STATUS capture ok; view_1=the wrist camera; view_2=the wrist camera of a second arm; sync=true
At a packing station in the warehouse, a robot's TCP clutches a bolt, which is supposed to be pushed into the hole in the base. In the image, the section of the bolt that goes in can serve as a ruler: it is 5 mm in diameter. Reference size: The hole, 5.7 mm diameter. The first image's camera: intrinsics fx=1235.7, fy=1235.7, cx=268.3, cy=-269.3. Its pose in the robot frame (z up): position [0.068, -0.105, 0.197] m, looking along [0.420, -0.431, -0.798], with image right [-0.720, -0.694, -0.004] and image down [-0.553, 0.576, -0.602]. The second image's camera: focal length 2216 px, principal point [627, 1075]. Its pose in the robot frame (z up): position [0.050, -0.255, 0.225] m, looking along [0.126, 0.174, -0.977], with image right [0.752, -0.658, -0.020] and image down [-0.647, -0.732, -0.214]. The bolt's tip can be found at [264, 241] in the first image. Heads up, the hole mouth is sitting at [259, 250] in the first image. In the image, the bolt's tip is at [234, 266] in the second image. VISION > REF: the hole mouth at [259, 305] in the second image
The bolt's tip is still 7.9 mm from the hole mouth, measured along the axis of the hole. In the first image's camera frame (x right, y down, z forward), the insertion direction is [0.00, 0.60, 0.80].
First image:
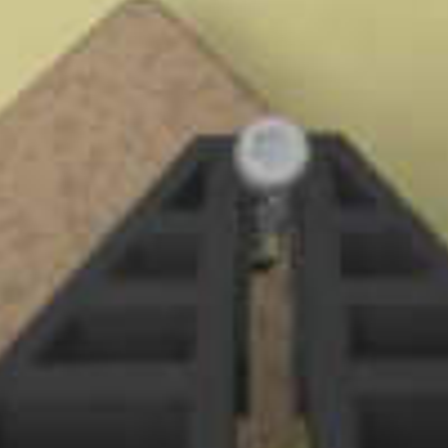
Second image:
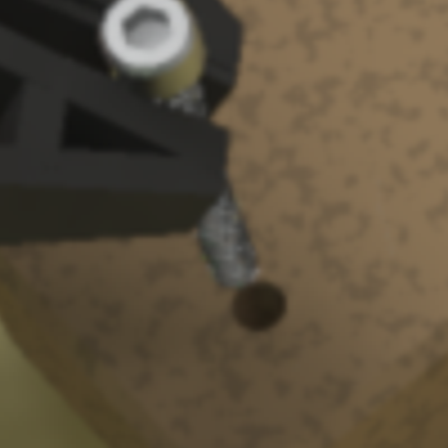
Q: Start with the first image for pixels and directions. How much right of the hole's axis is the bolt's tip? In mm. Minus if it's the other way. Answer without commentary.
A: +1
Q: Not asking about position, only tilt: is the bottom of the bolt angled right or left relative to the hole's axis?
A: left
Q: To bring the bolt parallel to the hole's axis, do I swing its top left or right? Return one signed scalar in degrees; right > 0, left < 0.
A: -1.7
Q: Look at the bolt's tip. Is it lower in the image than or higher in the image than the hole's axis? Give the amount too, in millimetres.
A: 1 mm lower
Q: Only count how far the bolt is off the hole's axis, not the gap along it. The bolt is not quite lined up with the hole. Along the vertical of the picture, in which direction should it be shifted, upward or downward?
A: Upward
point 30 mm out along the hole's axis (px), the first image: [256, 179]
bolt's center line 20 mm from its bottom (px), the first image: [268, 194]
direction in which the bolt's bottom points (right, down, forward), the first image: [-0.03, 0.60, 0.80]
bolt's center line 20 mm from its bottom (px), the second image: [188, 143]
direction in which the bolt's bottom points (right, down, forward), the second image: [0.03, 0.19, 0.98]
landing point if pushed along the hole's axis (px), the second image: [249, 311]
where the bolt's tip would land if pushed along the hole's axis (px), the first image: [264, 257]
